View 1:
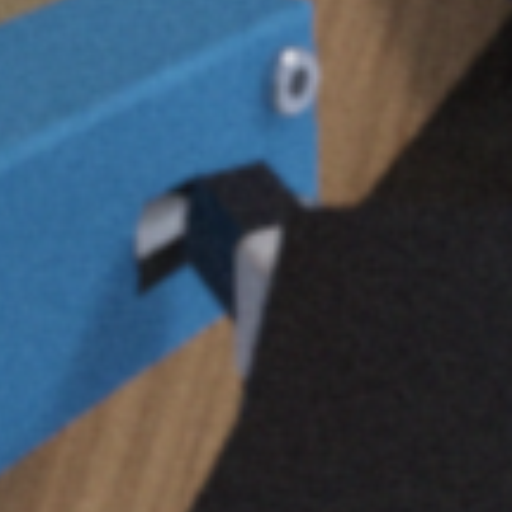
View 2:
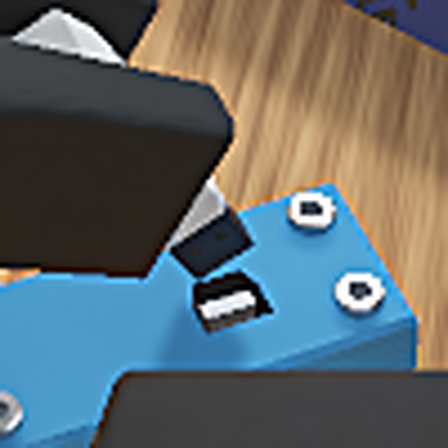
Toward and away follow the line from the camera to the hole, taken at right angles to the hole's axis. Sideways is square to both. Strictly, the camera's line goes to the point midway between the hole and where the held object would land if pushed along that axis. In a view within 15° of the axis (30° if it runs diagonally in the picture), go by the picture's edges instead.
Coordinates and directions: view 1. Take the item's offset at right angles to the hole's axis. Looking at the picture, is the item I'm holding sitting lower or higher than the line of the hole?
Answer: higher

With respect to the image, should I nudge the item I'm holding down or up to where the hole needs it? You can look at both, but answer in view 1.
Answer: down

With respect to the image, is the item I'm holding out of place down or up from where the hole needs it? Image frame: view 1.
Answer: up

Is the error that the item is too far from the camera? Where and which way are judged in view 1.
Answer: No

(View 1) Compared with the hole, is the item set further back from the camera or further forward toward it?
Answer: Further forward

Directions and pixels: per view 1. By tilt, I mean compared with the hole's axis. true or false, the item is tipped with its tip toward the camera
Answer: false

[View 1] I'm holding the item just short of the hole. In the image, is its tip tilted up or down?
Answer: Up

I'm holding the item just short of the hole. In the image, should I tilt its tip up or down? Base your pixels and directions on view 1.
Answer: Down

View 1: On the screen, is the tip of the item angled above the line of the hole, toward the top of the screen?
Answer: Yes
